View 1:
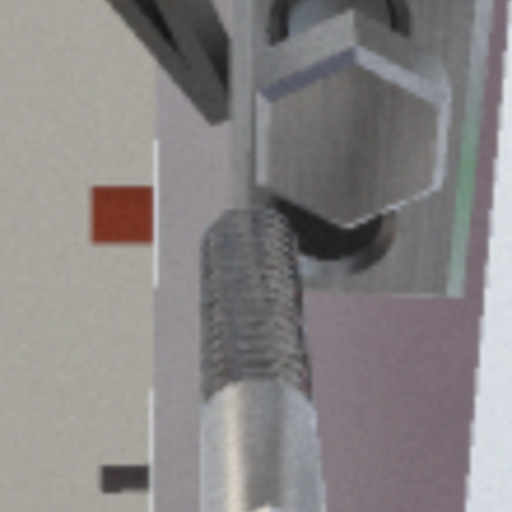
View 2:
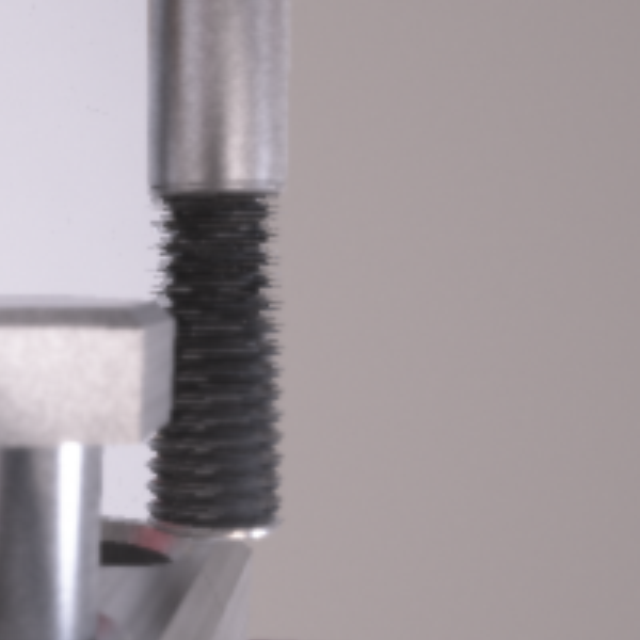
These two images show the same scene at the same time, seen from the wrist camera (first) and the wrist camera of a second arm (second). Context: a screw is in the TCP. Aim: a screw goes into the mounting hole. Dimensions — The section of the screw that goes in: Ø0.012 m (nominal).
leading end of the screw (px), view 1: (248, 242)
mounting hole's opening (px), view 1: (329, 224)
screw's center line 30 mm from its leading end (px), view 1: (258, 427)
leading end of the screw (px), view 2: (213, 525)
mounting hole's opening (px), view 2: (101, 541)
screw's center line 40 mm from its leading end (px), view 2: (217, 64)
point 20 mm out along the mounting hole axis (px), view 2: (109, 323)
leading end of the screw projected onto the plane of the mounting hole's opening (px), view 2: (211, 551)
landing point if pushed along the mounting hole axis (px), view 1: (248, 229)

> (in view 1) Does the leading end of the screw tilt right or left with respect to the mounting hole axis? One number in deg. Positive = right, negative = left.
-2

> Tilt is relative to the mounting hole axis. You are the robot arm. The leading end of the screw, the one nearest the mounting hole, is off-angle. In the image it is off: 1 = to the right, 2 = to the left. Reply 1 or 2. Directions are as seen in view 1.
2

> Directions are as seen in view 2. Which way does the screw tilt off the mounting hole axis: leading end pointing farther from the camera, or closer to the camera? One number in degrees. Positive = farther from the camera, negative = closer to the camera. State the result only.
0

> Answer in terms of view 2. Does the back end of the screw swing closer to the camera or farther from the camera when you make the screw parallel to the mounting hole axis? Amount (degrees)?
0°
